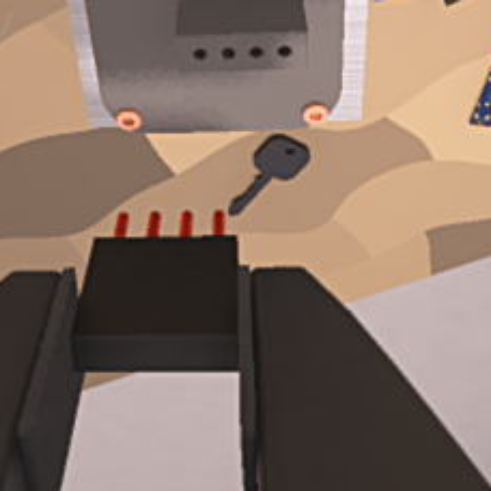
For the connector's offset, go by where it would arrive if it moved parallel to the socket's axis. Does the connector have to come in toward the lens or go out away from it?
in

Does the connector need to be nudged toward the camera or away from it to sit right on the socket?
Toward it

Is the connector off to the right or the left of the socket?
It's off to the left.

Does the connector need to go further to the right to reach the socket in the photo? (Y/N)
Y

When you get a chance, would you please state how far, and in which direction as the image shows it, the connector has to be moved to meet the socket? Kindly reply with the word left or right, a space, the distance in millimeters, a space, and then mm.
right 11.5 mm

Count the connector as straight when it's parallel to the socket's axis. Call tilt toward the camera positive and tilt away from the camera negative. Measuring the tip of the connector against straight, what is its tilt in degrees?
-11°

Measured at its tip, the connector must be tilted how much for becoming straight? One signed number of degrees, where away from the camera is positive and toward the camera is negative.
-11°

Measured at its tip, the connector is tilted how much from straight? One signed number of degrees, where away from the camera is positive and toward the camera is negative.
+11°
